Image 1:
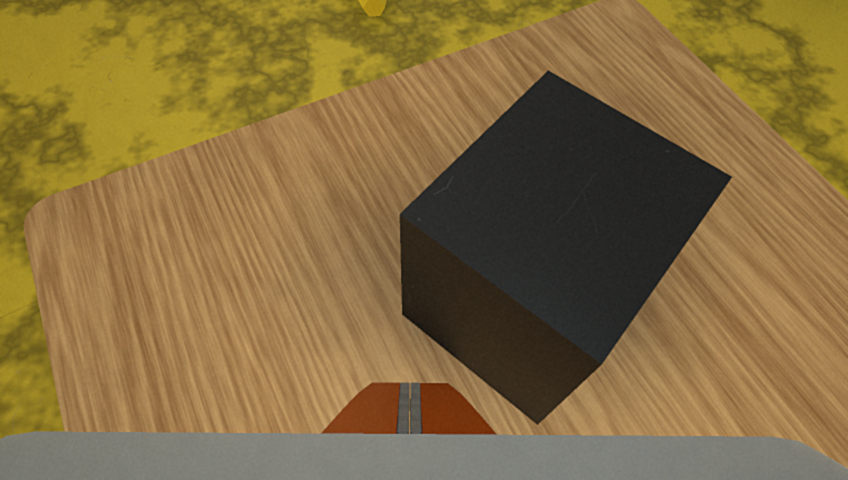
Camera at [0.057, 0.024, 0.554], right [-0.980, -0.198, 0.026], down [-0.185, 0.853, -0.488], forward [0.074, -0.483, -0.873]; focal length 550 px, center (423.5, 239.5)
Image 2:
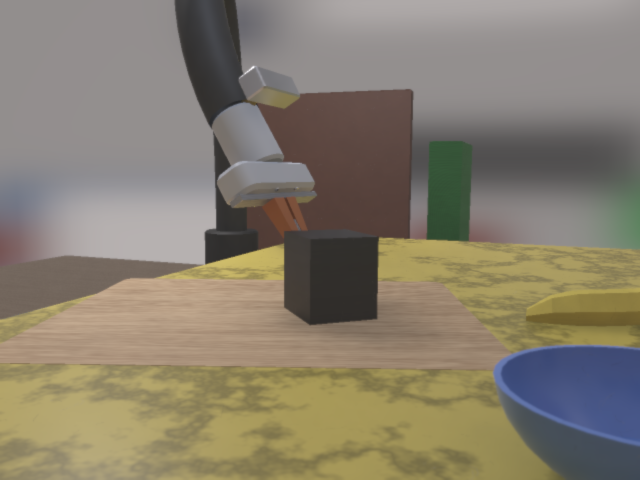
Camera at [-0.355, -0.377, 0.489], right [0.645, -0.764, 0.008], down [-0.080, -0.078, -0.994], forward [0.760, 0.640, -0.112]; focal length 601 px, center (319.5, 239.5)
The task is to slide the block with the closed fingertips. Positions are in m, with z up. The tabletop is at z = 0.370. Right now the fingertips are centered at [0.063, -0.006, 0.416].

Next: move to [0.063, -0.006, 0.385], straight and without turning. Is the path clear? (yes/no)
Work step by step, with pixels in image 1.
Path of the gripper's tip: [409, 404] to [409, 428]
Height above the table: 0.046 m to 0.015 m
Nothing is in the way.
Answer: yes
